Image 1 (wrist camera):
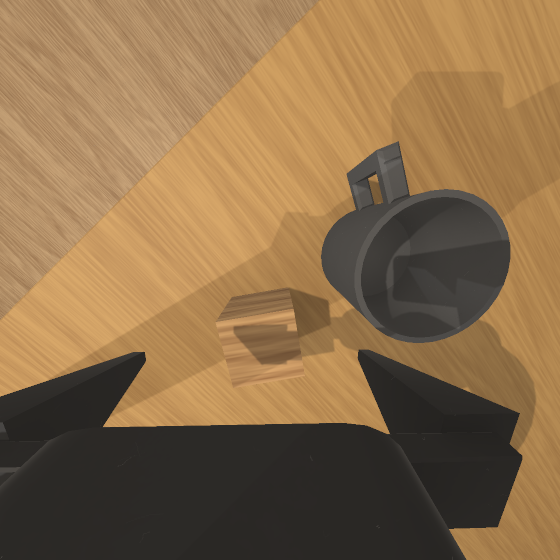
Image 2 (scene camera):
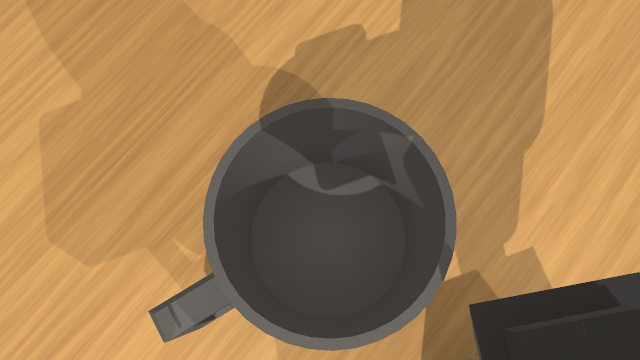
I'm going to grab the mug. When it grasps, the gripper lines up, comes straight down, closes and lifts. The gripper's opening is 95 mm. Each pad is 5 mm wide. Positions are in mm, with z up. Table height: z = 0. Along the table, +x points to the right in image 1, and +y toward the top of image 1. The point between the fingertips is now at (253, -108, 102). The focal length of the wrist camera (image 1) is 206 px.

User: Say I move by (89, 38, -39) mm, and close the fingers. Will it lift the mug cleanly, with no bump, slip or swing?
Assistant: Yes.
